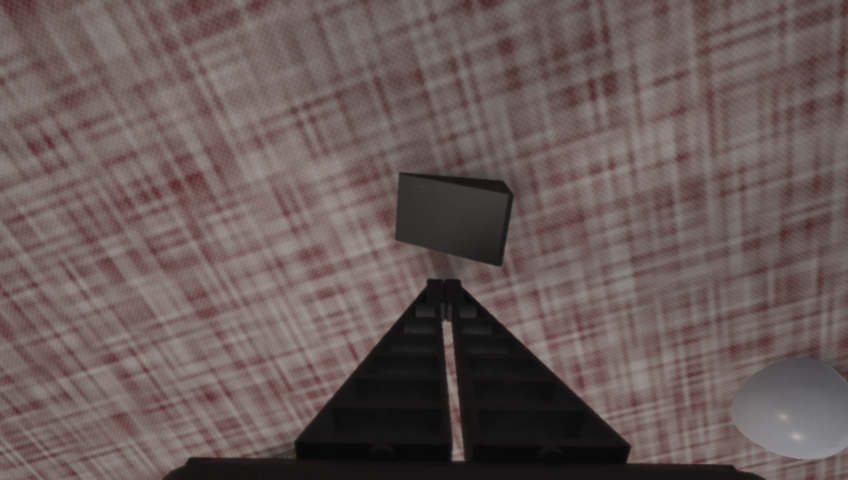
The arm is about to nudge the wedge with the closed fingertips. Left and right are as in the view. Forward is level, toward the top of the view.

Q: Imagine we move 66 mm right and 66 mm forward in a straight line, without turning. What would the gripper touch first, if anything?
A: The wedge
